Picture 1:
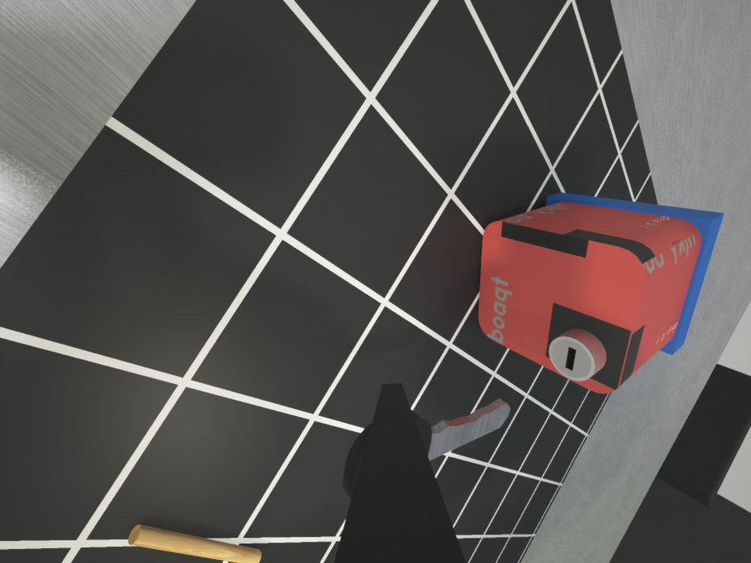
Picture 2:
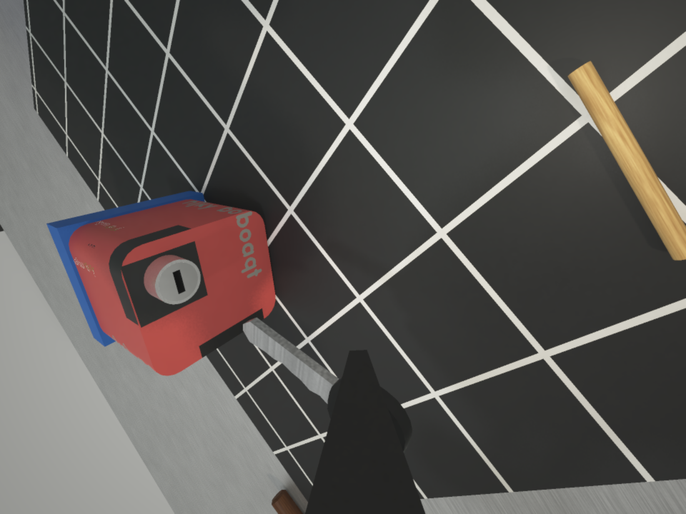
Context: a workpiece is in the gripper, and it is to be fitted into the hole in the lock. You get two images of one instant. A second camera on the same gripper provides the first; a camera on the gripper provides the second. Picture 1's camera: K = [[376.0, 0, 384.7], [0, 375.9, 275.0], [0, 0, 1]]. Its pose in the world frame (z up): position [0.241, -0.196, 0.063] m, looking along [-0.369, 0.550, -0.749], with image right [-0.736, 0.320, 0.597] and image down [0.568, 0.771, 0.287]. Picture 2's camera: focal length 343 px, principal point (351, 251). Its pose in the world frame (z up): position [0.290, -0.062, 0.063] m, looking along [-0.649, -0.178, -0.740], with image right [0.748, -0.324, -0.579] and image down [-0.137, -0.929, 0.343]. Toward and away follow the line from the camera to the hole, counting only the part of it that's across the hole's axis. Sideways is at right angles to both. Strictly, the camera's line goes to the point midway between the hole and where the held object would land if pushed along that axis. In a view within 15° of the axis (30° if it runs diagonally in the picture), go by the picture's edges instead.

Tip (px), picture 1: (505, 409)
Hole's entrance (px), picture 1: (570, 358)
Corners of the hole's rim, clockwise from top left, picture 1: (568, 346), (576, 349), (572, 370), (565, 367)
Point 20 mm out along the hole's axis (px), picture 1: (539, 381)
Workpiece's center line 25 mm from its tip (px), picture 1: (449, 433)
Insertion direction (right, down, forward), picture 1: [0.80, -0.27, 0.54]
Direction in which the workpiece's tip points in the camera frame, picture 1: [0.78, -0.03, 0.62]
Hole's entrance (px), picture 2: (179, 281)
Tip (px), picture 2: (246, 325)
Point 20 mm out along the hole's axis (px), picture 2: (210, 295)
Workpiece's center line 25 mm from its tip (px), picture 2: (307, 372)
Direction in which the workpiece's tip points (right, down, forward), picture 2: [-0.80, -0.42, 0.44]
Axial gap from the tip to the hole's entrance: 42 mm
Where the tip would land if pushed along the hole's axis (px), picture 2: (173, 290)
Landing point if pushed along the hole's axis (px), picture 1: (578, 356)
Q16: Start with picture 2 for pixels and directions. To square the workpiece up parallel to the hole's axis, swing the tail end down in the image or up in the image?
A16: Up
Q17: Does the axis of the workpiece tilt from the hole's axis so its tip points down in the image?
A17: No
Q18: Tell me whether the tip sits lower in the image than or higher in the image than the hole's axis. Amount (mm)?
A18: Lower, 4 mm
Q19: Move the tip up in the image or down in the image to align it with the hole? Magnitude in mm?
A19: Up, 4 mm
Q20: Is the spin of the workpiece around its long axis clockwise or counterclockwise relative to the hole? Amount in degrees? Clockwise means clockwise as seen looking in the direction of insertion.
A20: 0°
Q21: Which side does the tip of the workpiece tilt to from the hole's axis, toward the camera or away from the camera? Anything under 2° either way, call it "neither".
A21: Toward
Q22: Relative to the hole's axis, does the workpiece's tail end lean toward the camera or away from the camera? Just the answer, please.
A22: Away
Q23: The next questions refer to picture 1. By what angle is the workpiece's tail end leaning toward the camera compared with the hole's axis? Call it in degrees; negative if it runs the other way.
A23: 13
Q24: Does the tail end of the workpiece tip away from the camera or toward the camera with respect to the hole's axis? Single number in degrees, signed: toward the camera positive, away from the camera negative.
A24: 13
